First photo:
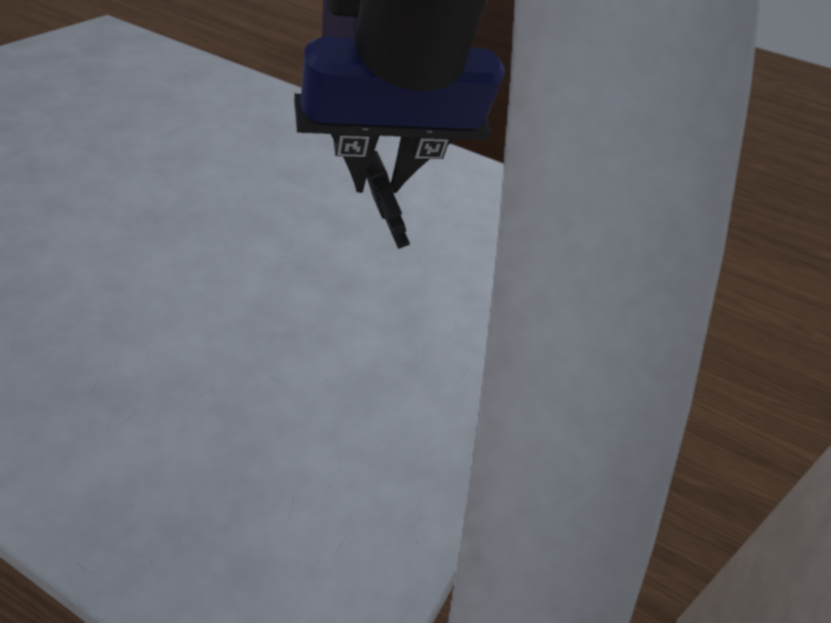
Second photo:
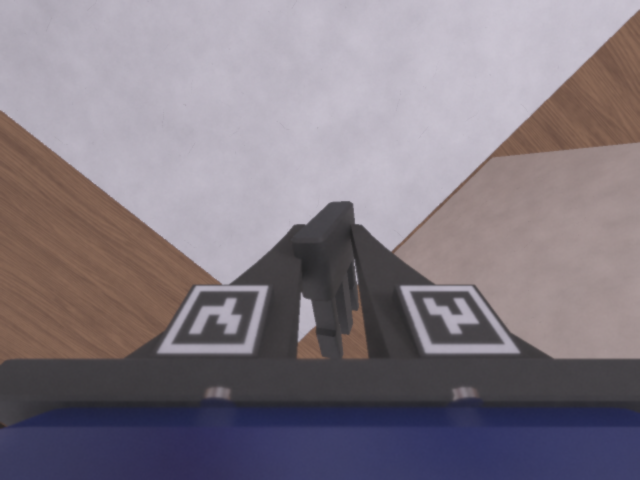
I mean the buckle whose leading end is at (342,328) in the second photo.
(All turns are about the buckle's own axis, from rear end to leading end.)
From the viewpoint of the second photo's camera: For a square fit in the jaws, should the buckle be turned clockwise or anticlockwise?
anticlockwise
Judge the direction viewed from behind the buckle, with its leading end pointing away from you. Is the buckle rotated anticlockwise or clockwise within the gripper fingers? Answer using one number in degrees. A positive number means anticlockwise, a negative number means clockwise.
-20
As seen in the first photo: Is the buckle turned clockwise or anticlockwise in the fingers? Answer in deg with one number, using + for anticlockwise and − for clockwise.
+20
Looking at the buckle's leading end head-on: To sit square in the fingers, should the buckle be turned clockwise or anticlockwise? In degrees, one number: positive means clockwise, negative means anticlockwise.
+20
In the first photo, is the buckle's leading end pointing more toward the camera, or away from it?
toward
